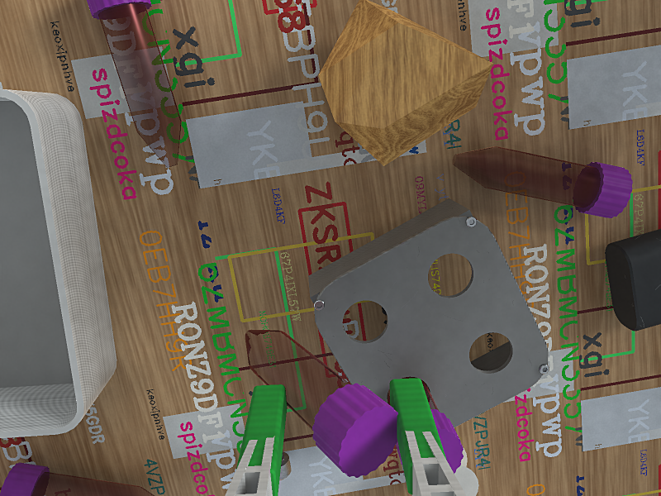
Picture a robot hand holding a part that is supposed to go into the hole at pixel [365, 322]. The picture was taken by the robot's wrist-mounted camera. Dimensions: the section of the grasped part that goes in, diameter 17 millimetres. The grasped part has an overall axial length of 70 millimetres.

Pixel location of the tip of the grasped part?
(250, 335)
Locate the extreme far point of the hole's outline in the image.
(366, 343)
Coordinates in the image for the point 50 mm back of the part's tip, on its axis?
(328, 404)
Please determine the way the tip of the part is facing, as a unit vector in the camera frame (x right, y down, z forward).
[-0.57, -0.28, 0.77]
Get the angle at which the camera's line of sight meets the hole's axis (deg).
23 degrees
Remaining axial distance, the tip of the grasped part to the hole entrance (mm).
9 mm
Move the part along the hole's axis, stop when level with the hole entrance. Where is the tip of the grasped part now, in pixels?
(252, 325)
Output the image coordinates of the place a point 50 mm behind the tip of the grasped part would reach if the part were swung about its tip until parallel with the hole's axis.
(235, 406)
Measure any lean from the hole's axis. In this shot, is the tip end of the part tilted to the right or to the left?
It's tilted to the left.
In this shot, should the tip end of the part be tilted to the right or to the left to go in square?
It should be tilted to the right.
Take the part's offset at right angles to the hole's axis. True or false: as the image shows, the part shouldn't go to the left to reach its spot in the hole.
True
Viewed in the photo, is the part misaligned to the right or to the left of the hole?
Left
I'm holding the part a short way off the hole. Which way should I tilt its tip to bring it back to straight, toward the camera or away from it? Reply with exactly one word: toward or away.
away
